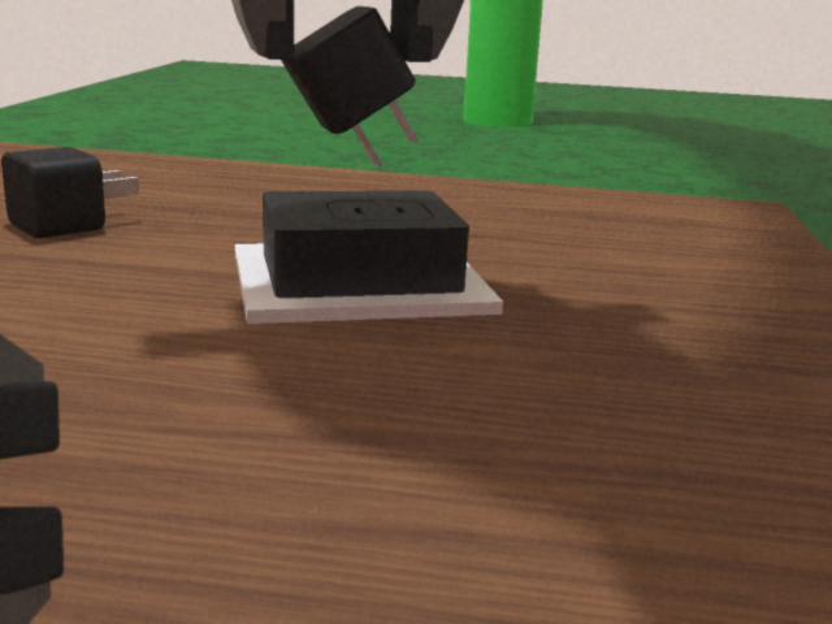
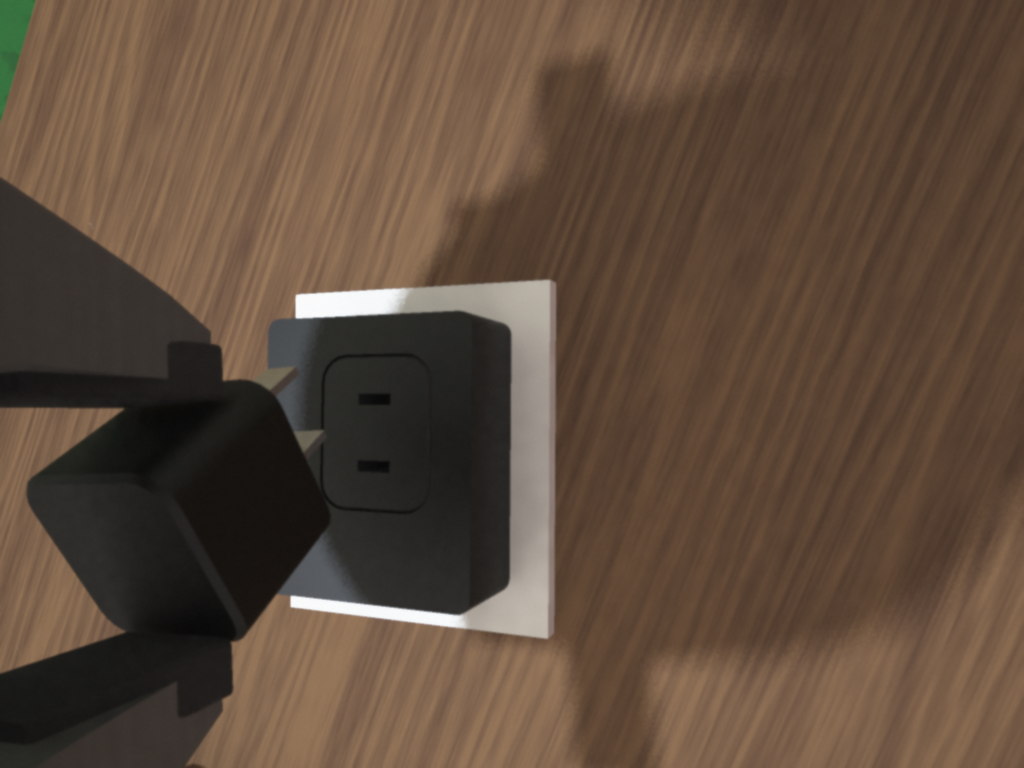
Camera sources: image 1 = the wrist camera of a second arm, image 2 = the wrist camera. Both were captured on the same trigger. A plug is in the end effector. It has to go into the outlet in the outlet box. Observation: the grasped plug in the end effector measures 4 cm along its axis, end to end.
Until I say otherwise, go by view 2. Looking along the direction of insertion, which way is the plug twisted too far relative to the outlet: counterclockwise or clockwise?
counterclockwise

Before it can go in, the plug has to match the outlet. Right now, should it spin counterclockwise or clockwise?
clockwise

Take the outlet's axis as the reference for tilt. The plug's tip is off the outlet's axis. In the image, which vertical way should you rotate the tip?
Down

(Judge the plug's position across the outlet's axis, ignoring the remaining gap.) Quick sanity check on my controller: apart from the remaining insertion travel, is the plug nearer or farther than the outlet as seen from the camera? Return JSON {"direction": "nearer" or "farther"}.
{"direction": "farther"}

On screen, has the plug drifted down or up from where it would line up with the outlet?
Up

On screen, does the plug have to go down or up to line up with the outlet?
Down
